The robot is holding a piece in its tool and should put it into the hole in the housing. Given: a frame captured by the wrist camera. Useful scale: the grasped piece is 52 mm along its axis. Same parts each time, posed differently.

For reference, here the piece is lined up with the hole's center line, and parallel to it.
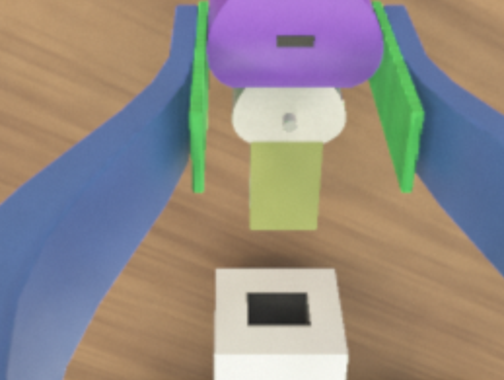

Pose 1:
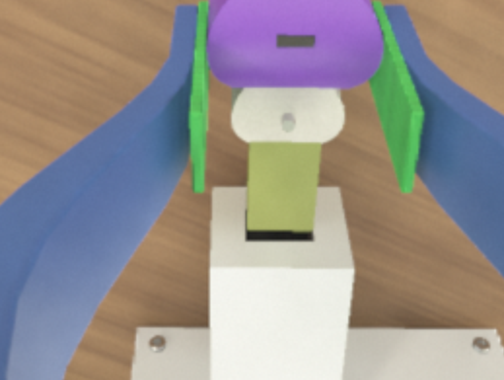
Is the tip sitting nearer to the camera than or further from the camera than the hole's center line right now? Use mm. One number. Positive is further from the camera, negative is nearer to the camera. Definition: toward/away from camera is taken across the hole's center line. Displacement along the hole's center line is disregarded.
-0.1
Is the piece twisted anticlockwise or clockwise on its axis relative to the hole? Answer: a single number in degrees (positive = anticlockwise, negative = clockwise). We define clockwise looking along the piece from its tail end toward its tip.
0
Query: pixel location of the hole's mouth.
(278, 225)

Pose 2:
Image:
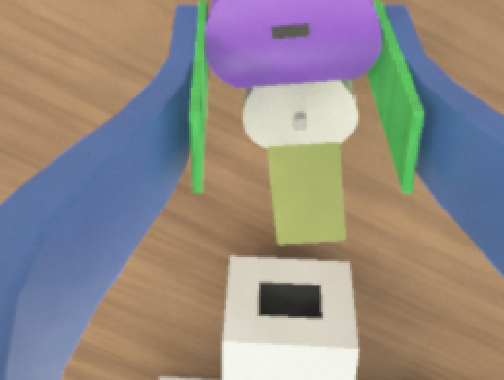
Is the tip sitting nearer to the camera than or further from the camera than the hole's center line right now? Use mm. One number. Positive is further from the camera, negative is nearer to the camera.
-3.0
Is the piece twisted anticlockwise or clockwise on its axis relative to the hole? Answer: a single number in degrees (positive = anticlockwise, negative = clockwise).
0
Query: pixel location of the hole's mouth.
(289, 299)
